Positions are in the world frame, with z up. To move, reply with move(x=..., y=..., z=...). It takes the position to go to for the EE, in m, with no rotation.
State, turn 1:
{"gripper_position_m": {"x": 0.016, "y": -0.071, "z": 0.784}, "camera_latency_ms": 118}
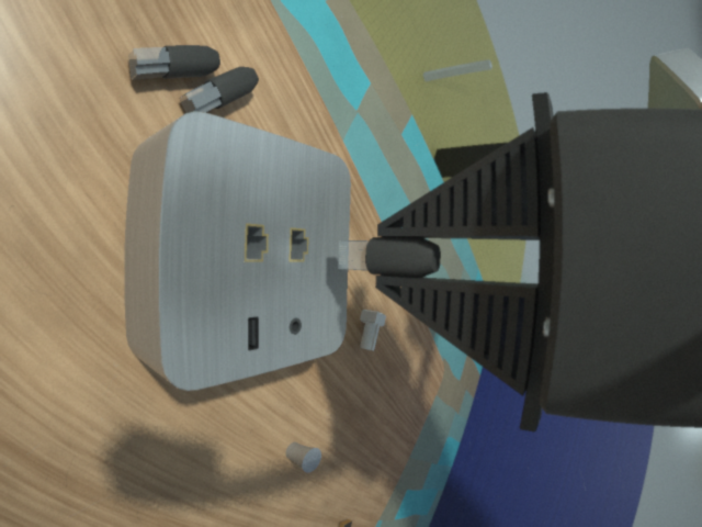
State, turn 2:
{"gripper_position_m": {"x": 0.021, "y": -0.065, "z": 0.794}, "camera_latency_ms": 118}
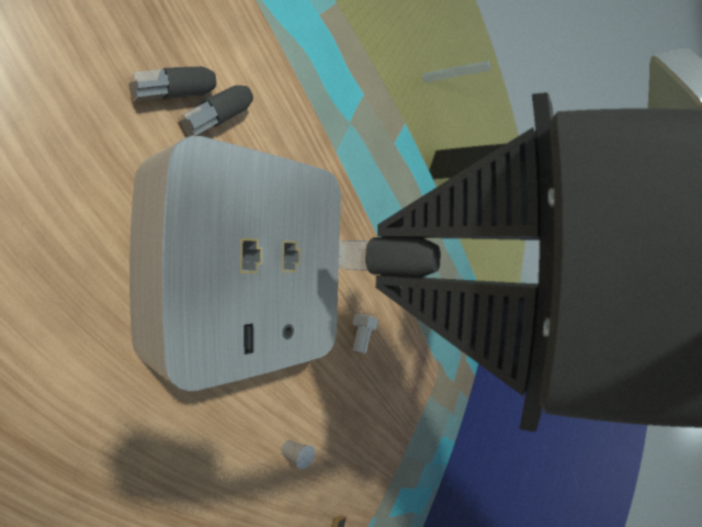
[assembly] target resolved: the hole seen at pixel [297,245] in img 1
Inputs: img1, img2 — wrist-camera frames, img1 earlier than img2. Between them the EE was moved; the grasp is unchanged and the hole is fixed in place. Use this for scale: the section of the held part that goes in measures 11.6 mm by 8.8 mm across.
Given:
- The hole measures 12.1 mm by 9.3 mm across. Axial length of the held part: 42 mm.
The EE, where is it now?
{"x": 0.021, "y": -0.065, "z": 0.794}
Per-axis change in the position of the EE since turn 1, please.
{"x": 0.005, "y": 0.006, "z": 0.010}
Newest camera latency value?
118 ms
